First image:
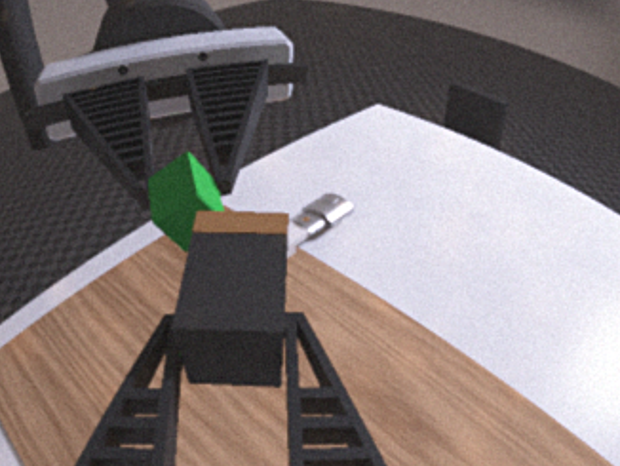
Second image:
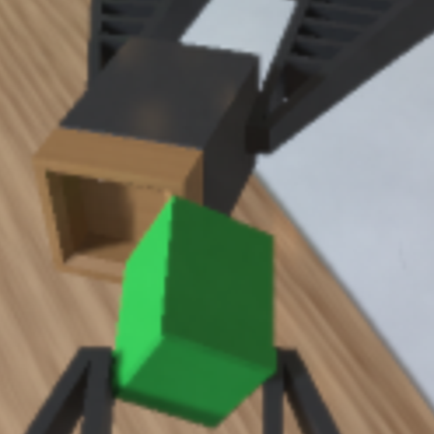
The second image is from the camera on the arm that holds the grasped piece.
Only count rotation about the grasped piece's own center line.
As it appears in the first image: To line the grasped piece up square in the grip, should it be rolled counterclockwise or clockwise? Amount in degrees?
clockwise, 29.8°
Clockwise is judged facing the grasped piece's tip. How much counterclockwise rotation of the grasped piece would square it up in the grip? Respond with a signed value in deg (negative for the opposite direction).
-29.8
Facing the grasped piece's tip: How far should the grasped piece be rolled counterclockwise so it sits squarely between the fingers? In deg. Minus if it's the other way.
-29.8
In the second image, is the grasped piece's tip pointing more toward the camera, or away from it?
away
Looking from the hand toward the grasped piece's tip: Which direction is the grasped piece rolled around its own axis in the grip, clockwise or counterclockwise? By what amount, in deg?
clockwise, 29.8°
